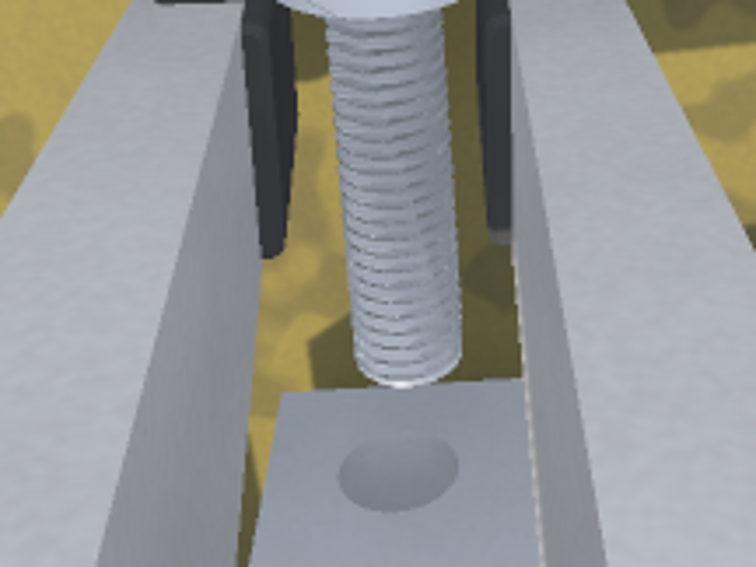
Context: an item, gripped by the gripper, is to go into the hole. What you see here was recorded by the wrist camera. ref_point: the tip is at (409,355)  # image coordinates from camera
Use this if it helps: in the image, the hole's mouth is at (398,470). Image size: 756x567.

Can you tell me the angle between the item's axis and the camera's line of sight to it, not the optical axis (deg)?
54
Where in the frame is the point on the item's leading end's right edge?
(462,349)
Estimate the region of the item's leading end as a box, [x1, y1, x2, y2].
[357, 324, 462, 388]
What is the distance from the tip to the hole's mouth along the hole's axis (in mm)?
6.5
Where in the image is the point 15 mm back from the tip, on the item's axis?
(396,176)
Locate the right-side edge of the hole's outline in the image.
(458,462)
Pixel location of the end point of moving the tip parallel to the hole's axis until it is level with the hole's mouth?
(416,428)
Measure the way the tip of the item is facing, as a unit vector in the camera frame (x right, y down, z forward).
[0.02, 0.92, 0.40]
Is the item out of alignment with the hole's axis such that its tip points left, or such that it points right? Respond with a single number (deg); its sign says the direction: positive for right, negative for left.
-1
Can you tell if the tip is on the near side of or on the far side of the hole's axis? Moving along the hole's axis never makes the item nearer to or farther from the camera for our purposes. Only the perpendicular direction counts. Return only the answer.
Far side
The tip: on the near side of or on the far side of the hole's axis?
Far side
